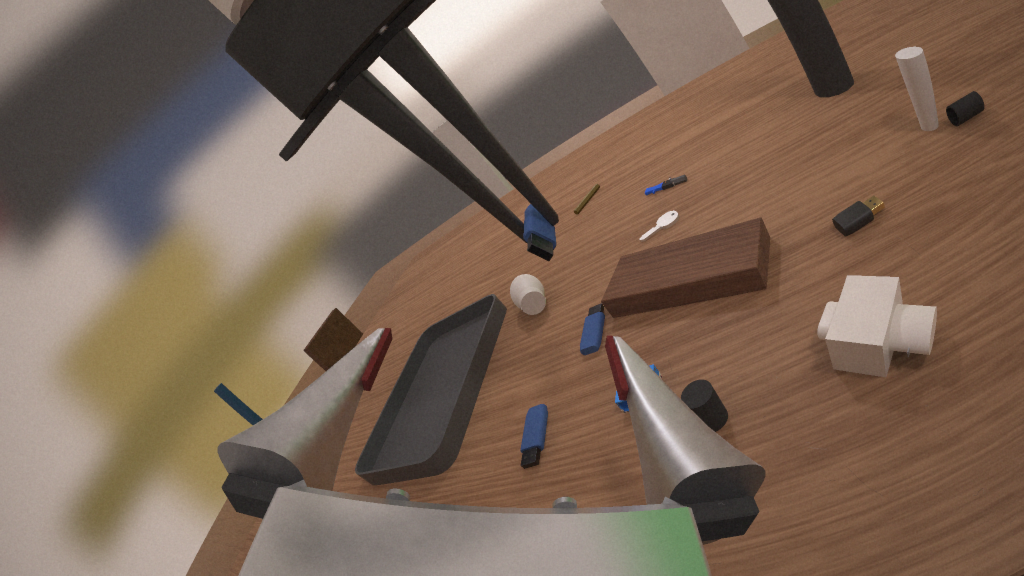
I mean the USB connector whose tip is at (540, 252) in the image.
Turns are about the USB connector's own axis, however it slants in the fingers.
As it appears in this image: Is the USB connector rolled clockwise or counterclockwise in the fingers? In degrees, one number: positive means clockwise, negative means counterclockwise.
-21

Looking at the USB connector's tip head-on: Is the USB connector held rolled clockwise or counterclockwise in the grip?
Counterclockwise
